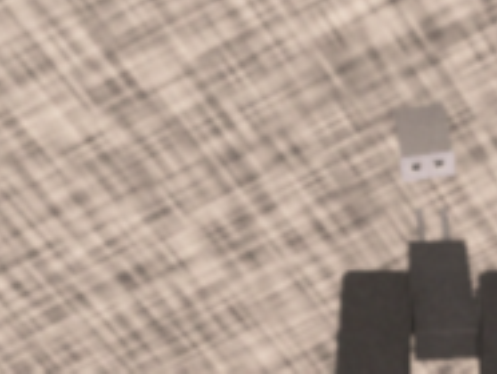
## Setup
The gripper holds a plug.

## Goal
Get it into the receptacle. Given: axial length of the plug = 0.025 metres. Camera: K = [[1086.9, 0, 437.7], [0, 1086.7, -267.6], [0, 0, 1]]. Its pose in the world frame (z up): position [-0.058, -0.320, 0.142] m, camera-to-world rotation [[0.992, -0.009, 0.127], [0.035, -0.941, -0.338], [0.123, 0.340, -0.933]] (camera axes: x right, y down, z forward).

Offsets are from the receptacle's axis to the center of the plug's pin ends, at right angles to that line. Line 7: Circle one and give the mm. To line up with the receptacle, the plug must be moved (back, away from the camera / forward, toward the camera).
Forward, toward the camera, 4.5 mm

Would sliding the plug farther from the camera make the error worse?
Yes

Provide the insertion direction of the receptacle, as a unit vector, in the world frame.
[0.00, 0.00, -1.00]

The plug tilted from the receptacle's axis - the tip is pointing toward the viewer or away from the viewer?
Away

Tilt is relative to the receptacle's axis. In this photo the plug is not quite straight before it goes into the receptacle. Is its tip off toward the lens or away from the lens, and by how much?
Away from the lens, 6°

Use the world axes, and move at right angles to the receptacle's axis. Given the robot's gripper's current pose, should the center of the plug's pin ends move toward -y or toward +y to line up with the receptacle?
+y

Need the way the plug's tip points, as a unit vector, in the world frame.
[0.04, -0.11, -0.99]

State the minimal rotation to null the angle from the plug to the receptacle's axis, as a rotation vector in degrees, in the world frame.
[6, 2, 0]

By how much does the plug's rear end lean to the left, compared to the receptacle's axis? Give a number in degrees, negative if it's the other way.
1

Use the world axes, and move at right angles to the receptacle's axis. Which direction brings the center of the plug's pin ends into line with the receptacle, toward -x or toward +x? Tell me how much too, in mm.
-x, 0.2 mm

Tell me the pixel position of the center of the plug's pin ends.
(431, 210)

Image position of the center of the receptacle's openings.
(427, 166)

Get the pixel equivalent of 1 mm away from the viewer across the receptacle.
5.4

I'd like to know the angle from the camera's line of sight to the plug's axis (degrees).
38°

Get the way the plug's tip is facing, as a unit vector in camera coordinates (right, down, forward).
[-0.08, -0.24, 0.97]

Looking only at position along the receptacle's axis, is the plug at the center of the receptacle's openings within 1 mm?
No

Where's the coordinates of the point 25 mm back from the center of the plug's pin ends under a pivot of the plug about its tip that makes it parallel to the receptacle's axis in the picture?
(454, 363)

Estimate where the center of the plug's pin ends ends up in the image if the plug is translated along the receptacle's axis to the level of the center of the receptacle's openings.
(428, 190)
